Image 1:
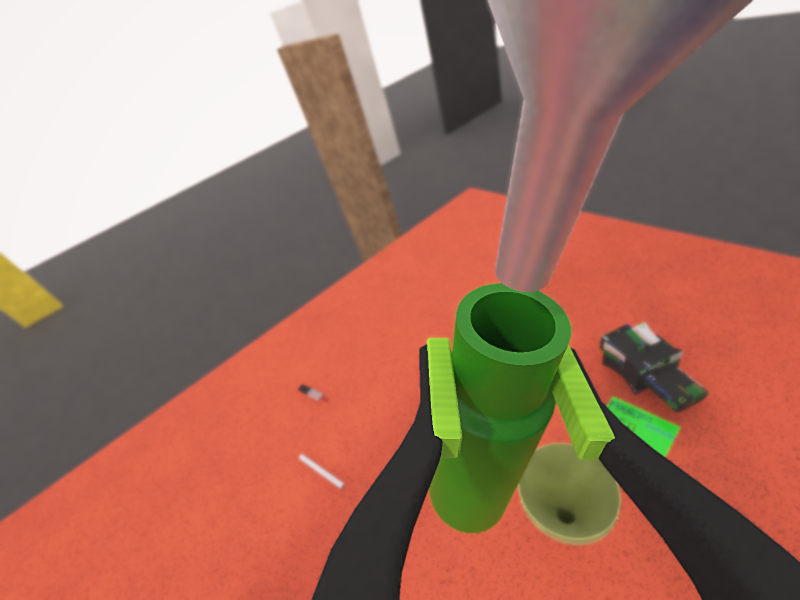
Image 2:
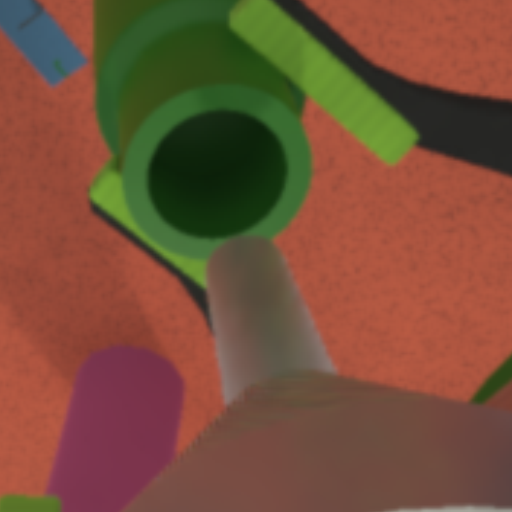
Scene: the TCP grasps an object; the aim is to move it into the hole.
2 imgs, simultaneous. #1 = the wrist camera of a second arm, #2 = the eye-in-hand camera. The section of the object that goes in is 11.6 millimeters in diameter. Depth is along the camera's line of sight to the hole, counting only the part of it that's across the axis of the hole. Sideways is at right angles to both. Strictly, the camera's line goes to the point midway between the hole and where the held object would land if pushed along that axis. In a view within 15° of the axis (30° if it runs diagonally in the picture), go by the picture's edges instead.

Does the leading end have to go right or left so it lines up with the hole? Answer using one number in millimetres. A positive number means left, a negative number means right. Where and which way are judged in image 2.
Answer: 1
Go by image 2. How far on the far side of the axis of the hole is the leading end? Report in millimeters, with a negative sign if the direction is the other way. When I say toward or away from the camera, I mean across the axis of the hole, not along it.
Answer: 4
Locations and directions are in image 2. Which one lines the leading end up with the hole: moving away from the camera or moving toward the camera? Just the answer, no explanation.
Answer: toward
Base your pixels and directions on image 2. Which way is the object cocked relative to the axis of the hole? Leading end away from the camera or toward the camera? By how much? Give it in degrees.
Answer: toward, 1 degree
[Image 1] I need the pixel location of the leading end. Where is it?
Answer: (522, 273)
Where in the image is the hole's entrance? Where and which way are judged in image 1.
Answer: (512, 319)
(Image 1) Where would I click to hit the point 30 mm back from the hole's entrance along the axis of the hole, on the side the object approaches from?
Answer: (547, 184)
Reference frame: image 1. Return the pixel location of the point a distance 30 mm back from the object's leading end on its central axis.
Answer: (581, 75)
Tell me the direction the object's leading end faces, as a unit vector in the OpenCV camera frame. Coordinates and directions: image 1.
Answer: [0.01, 0.68, 0.73]
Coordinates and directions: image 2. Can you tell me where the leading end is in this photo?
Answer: (245, 270)
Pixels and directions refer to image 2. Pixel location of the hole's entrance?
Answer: (216, 177)
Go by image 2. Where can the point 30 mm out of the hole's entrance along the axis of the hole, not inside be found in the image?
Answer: (243, 305)
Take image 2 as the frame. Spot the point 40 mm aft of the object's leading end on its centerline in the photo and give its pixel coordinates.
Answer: (315, 507)
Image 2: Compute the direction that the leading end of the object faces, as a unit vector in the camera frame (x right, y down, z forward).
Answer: [-0.01, -0.63, 0.77]
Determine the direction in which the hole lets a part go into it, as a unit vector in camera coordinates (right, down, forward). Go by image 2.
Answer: [0.03, -0.63, 0.78]
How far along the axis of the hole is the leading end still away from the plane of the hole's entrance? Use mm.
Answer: 16 mm
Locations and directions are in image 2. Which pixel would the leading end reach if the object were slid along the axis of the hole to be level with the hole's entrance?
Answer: (230, 206)
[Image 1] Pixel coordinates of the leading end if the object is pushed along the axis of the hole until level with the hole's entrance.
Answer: (506, 334)
